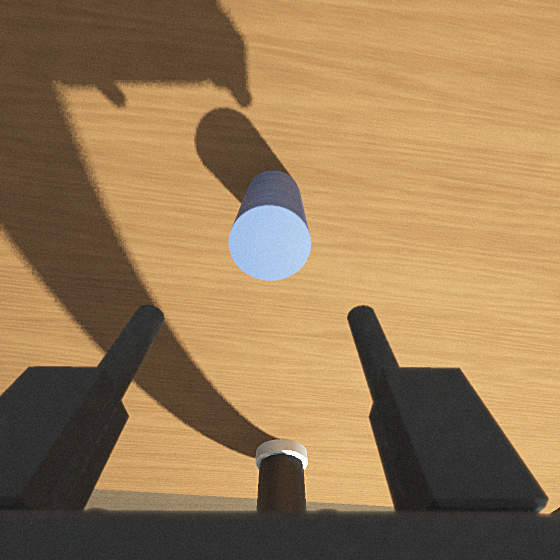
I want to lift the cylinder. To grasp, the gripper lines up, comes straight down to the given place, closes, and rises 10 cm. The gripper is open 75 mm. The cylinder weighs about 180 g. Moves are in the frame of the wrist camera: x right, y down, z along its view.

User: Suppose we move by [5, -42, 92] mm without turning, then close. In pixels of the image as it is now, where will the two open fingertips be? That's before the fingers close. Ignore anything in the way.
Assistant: [223, 242] and [323, 242]

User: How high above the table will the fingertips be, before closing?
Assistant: 64 mm

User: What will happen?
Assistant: It's held firmly, and lifts cleanly.

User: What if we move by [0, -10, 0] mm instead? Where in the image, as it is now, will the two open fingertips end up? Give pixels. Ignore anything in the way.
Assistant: [166, 288] and [346, 288]

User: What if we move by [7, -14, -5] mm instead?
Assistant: [177, 279] and [366, 279]

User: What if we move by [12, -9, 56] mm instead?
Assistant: [222, 287] and [344, 287]

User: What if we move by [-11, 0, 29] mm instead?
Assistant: [166, 306] and [311, 306]
